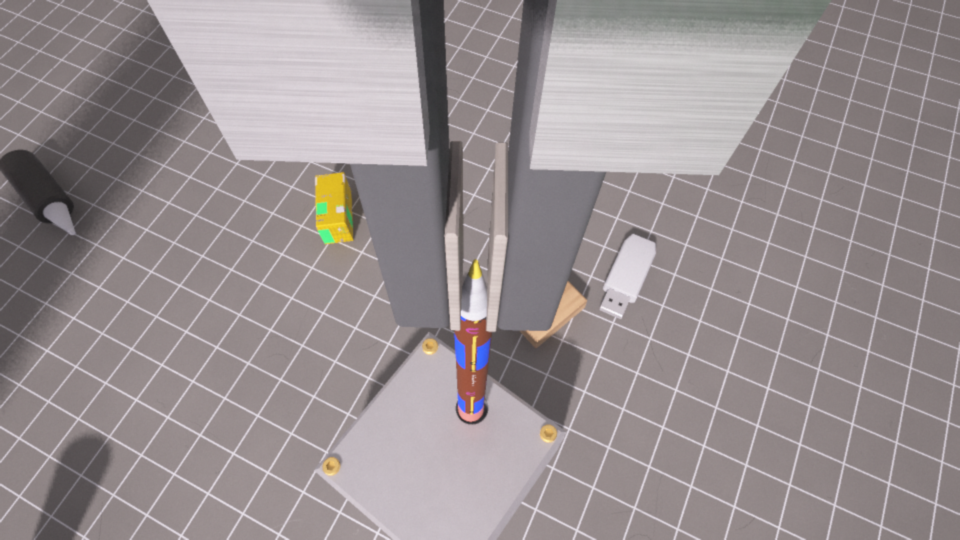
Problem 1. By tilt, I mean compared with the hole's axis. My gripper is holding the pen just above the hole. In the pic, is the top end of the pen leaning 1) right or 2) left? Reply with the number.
1

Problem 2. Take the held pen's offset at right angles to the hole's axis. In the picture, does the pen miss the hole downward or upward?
It misses downward in the picture.

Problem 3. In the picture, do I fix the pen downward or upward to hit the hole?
Fix it upward in the picture.

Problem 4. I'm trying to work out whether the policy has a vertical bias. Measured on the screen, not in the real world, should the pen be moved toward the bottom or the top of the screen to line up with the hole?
Top
